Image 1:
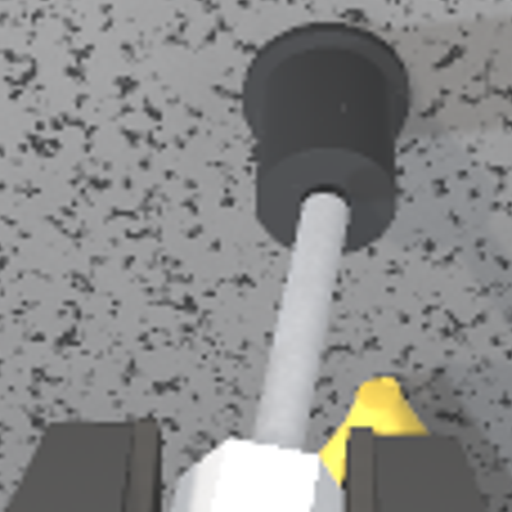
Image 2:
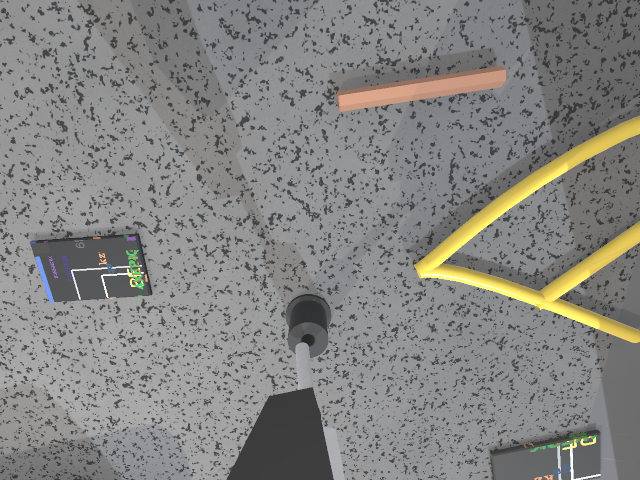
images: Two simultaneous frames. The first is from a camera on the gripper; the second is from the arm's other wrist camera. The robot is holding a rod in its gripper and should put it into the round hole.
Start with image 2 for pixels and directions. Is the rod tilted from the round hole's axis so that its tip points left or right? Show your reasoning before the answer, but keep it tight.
Tip at (302, 347)
10 mm back along its center line: (304, 368)
If it were straight, that would be at (301, 365)
The difference has a component of 2.9 px right
At about 3.03 px/mm, that's 2.9 / 3.03 = 1.0 mm
Its tail end leans asin(1.0 / 10) = 6° that way, so its tip points left
So: left

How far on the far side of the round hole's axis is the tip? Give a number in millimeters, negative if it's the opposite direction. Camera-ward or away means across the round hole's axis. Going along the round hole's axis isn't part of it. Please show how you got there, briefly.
Image 2: tip at (302, 347), round hole at (308, 340)
Image 1: tip at (325, 210), round hole at (326, 204)
Let g be the gap along the axis, d the offset away from image 2's camera, and s the offset to the right in image 2
s ≈ -2.1 mm
In image 2 it looks 2.5 mm out along the axis: 0.55 g + 0.84 d + 0.01 s = 2.5
In image 1 it looks 0.6 mm out along the axis: 0.65 g - 0.24 d + 0.72 s = 0.6
Solving: g = 3.5 mm, d = 0.7 mm
So: +0.7

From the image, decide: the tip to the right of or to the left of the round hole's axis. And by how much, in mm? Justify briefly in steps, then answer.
Tip at (302, 347), round hole at (308, 340)
Gap along the axis ≈ 3.5 mm
Pushed straight in, it lands at (302, 342)
Its miss has a component of 5.6 px left
Scale that way ≈ 2.73 px/mm
Offset = 5.6 / 2.73 = 2.1 mm
So: 2.1 mm left

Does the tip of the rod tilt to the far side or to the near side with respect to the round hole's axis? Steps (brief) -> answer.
Tip at (302, 347)
10 mm back along its center line: (304, 368)
If it were straight, that would be at (301, 365)
The difference has a component of 3.1 px to the far side
At about 2.57 px/mm, that's 3.1 / 2.57 = 1.2 mm
Its tail end leans asin(1.2 / 10) = 7° that way, so its tip points to the near side
So: near side
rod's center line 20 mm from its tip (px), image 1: (295, 356)
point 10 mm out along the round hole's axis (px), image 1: (326, 269)
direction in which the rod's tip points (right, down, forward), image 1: [0.17, -0.79, 0.58]
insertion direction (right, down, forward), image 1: [0.03, -0.77, 0.64]
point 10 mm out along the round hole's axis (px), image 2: (307, 357)
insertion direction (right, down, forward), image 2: [-0.02, -0.29, 0.96]
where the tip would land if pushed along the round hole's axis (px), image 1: (325, 188)

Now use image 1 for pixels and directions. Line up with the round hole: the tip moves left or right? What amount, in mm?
0.0 mm

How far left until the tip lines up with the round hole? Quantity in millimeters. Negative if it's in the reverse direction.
0.0
